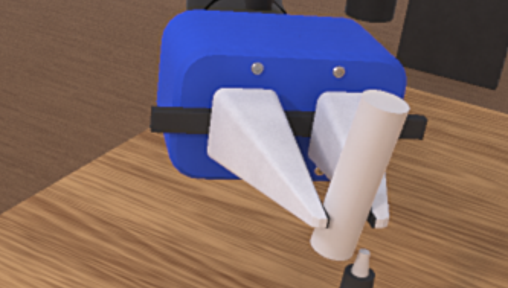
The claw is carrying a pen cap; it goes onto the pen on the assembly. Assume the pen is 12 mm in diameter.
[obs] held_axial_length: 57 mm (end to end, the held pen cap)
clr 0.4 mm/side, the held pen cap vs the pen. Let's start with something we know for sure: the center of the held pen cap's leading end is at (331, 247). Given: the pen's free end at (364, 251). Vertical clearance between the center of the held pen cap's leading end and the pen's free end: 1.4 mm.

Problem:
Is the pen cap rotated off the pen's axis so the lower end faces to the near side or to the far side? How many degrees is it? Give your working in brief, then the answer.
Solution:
If it were straight, the pen cap would be seen about 59° from end-on
It's seen about 57° from end-on
Its top leans 59 - 57 = 2° to the near side, so its lower end points to the far side
Answer: 2 degrees to the far side

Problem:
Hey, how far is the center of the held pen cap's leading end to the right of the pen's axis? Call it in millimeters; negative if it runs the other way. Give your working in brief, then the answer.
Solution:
Lower end at (331, 247), pen at (364, 251)
Gap along the axis ≈ 1.4 mm
Pushed straight on, it lands at (330, 250)
Its miss has a component of 33.2 px left
Scale that way ≈ 2.98 px/mm
Offset = 33.2 / 2.98 = 11.1 mm
Answer: -11.1

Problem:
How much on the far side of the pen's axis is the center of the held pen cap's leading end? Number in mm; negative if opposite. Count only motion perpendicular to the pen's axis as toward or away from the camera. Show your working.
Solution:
Lower end at (331, 247), pen at (364, 251)
Gap along the axis ≈ 1.4 mm
Pushed straight on, it lands at (330, 250)
Its miss has a component of 6.8 px to the near side
Scale that way ≈ 1.52 px/mm
Offset = 6.8 / 1.52 = 4.5 mm
Answer: -4.5

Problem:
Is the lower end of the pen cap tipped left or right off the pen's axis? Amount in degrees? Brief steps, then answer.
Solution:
Lower end at (331, 247)
50 mm back along its center line: (378, 120)
If it were straight, that would be at (359, 113)
The difference has a component of 20.5 px right
At about 3.27 px/mm, that's 20.5 / 3.27 = 6.3 mm
Its top leans asin(6.3 / 50) = 7° that way, so its lower end points left
Answer: 7 degrees left
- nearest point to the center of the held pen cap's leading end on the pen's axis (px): (365, 248)
